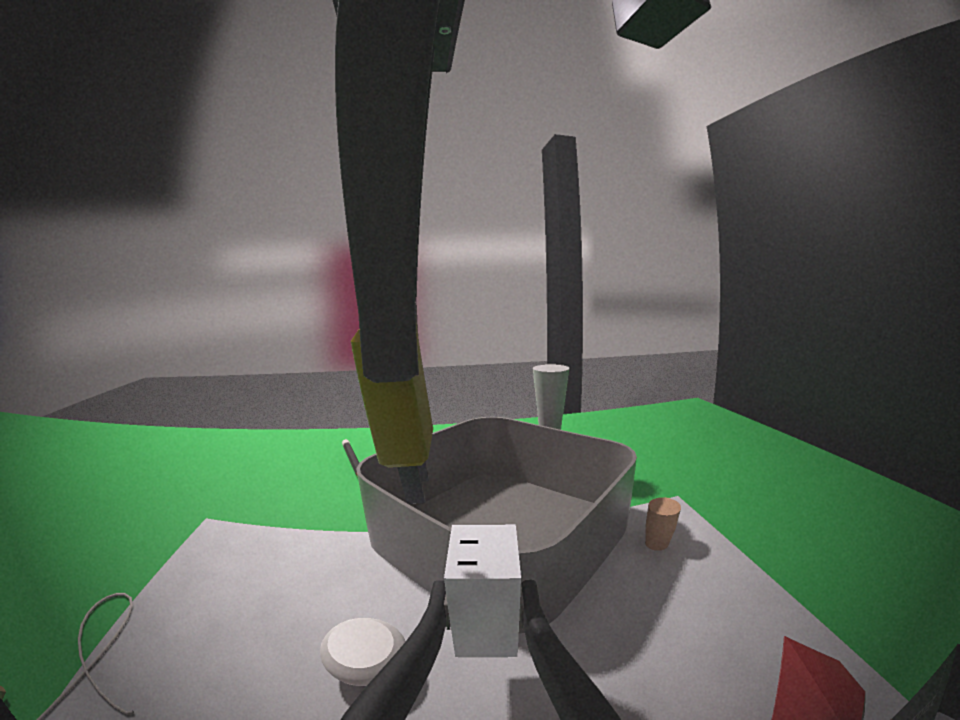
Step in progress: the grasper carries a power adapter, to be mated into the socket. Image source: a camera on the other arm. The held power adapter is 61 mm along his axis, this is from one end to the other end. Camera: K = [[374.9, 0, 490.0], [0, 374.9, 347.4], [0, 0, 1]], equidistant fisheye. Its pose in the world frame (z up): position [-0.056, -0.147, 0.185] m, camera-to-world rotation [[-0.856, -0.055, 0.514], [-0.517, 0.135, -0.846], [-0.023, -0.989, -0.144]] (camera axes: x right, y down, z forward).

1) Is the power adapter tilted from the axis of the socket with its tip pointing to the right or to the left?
right
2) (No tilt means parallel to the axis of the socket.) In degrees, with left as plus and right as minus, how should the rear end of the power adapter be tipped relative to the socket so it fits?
-5°
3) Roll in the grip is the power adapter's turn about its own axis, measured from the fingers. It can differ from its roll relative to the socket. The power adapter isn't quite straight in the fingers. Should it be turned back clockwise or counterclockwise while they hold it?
It should be turned back counterclockwise, 8 degrees.
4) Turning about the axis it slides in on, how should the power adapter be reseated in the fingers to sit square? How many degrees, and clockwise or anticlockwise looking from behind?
8 degrees anticlockwise
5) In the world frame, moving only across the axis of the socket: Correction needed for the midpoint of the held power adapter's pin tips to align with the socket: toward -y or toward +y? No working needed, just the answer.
-y
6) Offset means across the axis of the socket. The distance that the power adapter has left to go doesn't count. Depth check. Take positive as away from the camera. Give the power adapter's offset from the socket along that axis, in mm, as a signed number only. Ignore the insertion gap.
+3.3
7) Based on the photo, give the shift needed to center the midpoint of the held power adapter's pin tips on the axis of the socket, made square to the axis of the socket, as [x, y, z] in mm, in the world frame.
[-14.2, -7.7, -0.1]
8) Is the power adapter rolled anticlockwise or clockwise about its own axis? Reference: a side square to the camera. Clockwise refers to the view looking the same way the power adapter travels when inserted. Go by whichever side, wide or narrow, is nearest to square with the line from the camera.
clockwise
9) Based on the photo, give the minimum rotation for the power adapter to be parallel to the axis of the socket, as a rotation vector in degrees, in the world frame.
[8, -1, 0]
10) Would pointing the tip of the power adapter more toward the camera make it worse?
No
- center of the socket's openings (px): [468, 552]
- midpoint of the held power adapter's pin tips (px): [418, 491]
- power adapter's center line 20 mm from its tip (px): [407, 443]
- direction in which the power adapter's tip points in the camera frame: [0.10, 0.96, 0.28]
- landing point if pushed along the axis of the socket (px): [426, 550]
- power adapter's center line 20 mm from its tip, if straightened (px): [413, 440]
